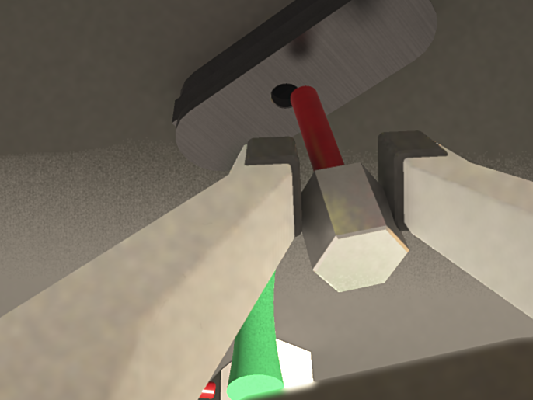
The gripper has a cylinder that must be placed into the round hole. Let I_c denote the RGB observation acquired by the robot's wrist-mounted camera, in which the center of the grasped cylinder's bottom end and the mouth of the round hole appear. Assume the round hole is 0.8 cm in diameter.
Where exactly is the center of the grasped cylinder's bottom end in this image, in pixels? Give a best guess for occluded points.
(303, 95)

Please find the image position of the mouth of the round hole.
(285, 96)

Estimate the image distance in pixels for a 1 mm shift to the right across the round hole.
3.7

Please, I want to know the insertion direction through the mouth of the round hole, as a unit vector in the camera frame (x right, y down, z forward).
[-0.08, -0.64, 0.77]

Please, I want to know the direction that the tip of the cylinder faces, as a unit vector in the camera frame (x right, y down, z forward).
[-0.22, -0.62, 0.76]

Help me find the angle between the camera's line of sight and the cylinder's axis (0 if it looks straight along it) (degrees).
38°

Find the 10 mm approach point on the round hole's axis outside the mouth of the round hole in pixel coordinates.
(287, 119)

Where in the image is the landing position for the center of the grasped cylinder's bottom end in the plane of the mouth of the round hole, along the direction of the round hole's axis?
(301, 72)

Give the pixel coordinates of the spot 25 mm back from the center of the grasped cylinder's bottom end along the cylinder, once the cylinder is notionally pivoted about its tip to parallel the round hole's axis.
(310, 162)

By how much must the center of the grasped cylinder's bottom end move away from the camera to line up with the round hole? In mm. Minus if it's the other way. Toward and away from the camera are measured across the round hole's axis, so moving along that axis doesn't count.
7

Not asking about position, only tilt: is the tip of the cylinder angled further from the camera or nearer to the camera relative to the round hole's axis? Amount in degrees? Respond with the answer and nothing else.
0°

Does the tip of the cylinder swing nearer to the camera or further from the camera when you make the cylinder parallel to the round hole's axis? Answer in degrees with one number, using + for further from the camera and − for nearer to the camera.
0

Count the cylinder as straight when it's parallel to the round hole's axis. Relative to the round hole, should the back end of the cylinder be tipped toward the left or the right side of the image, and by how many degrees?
Toward the left side, 8 degrees

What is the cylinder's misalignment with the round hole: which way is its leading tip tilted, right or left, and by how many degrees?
Left, 8 degrees

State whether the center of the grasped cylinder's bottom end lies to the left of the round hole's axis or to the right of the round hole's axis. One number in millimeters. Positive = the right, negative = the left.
5

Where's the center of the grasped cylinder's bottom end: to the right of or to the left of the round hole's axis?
Right
